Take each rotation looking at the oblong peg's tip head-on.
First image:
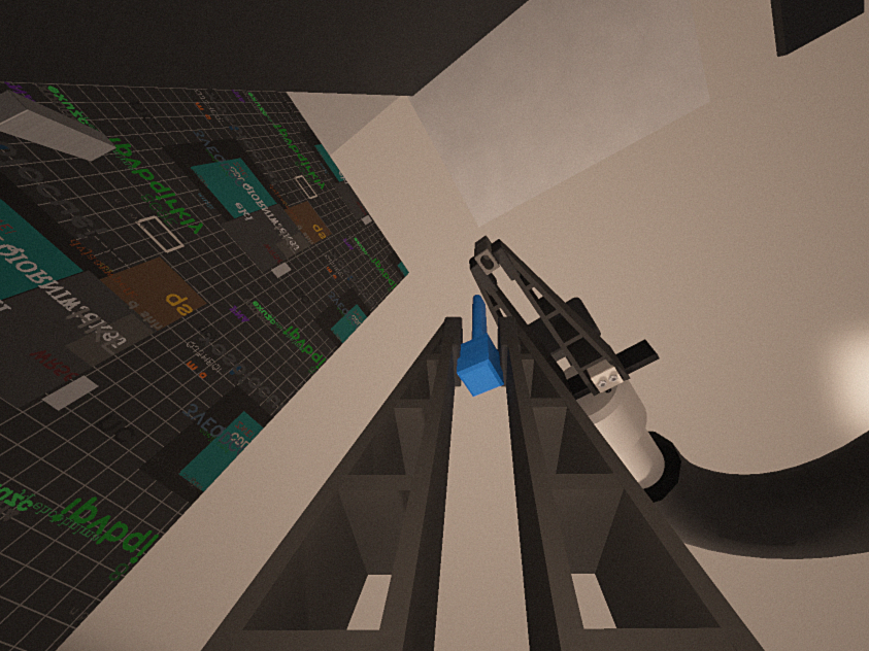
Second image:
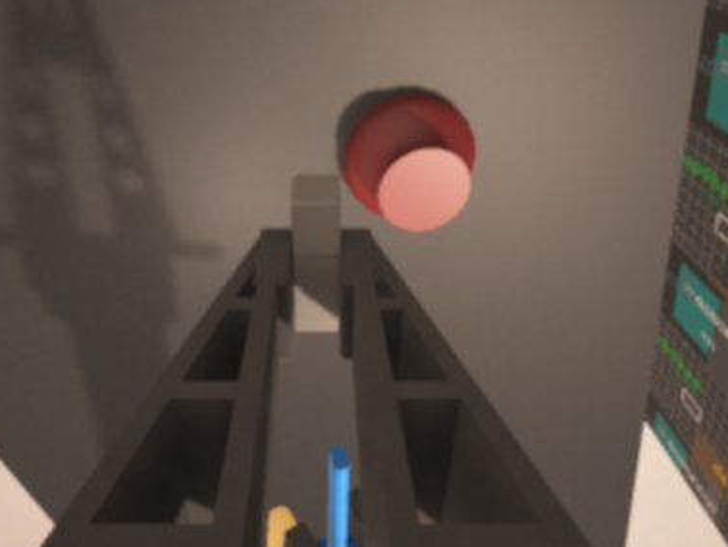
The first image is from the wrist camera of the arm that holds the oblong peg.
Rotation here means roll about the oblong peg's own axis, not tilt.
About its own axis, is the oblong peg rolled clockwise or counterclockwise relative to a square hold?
clockwise
